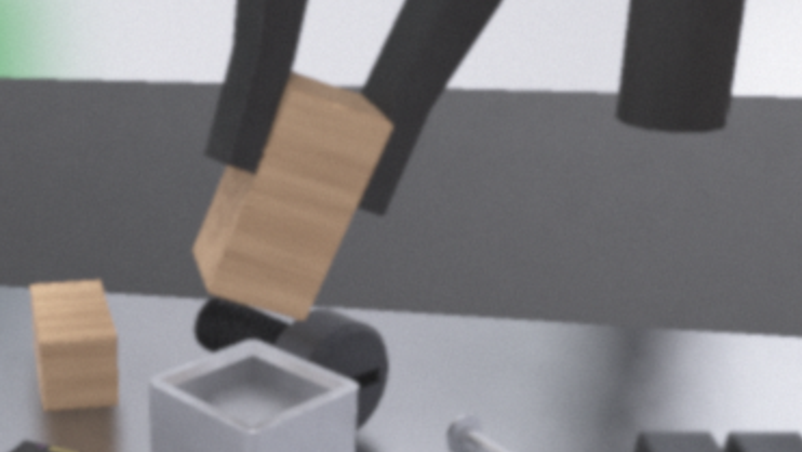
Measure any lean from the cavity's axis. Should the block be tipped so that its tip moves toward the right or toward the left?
Its tip should move toward the right.
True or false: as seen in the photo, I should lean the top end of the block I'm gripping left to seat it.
True
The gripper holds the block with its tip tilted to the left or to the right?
The tip is tilted to the left.
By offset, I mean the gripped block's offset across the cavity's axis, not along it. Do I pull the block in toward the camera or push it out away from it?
Pull it in toward the camera, 3.9 mm.
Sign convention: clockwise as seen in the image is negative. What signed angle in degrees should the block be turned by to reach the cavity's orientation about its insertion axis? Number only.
33
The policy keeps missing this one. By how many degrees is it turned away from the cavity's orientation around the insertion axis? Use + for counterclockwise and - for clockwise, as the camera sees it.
-33°
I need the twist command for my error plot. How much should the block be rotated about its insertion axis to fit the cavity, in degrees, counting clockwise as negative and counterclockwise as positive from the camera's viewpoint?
33°
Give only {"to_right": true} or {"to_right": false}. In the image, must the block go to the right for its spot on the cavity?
{"to_right": true}
